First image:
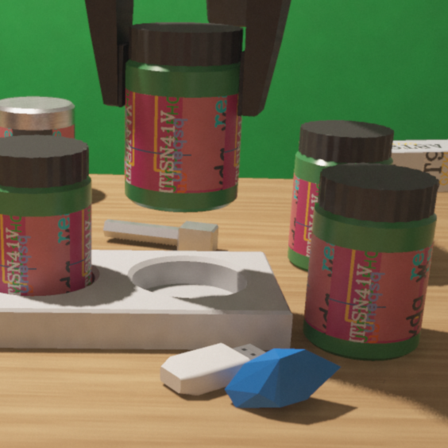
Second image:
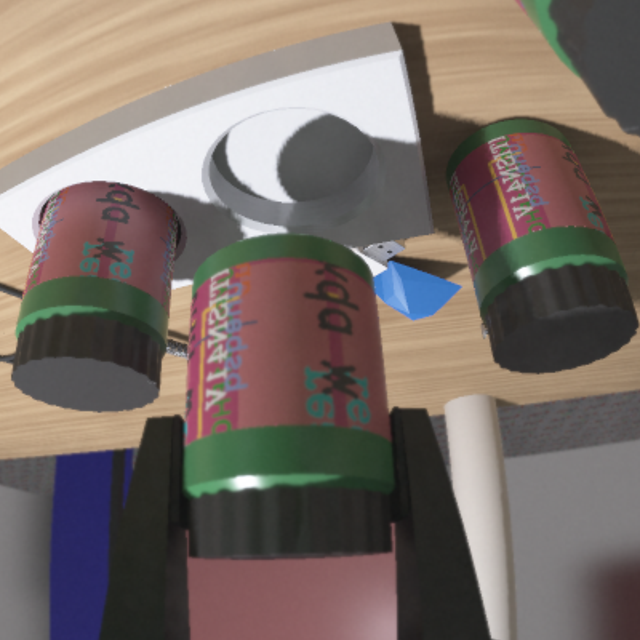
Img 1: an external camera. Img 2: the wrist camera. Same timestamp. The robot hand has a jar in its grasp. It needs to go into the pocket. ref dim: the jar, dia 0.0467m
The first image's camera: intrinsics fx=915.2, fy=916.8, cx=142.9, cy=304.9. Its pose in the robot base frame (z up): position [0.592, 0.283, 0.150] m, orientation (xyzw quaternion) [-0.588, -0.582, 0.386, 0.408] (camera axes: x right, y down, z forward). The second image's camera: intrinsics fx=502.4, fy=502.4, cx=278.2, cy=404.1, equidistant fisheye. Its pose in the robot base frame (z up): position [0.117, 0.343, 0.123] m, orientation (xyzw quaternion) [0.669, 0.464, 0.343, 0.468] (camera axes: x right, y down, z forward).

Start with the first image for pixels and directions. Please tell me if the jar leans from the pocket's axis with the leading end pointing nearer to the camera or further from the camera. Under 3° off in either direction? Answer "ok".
ok
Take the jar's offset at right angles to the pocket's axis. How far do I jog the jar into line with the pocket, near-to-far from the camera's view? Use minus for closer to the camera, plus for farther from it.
+2.4 mm
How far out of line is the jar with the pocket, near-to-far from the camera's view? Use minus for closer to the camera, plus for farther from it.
-2.4 mm
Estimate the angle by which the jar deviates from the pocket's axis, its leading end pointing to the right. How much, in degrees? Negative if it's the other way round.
0
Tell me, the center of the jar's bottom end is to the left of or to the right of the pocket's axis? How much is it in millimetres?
5.0 mm left
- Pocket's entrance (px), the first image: (189, 275)
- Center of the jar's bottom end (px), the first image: (180, 198)
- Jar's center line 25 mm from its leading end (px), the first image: (182, 138)
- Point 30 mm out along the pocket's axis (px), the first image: (192, 208)
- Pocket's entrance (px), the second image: (294, 178)
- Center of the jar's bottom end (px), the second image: (283, 283)
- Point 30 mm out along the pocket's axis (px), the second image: (299, 260)
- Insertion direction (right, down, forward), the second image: [-0.02, -0.94, 0.33]
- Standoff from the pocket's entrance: 34.7 mm
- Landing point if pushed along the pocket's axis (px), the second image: (279, 187)
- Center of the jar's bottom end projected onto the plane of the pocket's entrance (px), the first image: (178, 276)
